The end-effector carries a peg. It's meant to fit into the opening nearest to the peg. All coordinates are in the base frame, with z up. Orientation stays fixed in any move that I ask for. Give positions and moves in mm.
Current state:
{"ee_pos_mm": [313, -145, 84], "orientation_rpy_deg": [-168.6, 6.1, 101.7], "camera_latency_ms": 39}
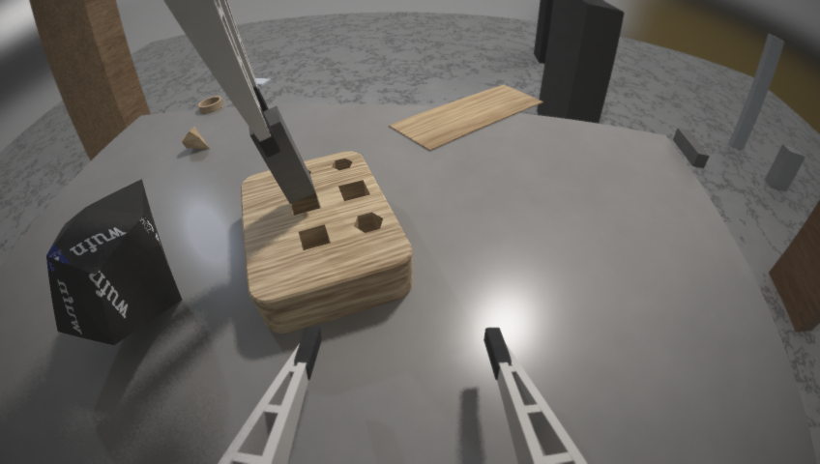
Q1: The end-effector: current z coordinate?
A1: 84
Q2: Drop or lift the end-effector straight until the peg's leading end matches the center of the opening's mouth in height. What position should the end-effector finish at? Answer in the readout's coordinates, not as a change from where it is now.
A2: [313, -145, 73]
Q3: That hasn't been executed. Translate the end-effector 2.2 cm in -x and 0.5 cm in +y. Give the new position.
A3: [291, -140, 84]
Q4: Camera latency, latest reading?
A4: 39 ms
